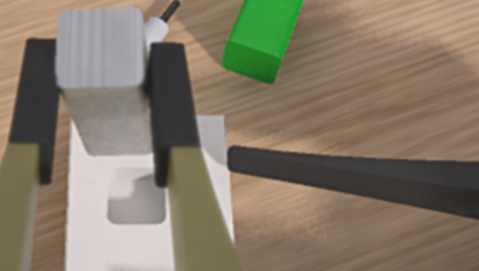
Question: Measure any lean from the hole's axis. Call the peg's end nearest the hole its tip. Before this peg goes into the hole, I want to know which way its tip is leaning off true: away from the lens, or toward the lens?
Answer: Away from the lens
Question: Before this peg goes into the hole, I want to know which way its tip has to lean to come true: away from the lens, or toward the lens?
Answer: Toward the lens
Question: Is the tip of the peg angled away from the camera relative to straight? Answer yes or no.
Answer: yes
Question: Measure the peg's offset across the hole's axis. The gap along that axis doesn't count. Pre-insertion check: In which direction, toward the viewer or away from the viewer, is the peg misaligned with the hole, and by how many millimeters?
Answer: Toward the viewer, 3.9 mm
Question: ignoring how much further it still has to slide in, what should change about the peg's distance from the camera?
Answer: make it farther
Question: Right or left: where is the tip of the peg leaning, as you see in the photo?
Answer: right
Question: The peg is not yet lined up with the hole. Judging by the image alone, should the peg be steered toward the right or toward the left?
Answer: Toward the right
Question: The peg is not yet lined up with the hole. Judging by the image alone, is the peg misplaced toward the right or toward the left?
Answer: Toward the left
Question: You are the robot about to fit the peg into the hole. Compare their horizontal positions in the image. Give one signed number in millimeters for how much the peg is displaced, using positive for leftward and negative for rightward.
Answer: +4.5 mm
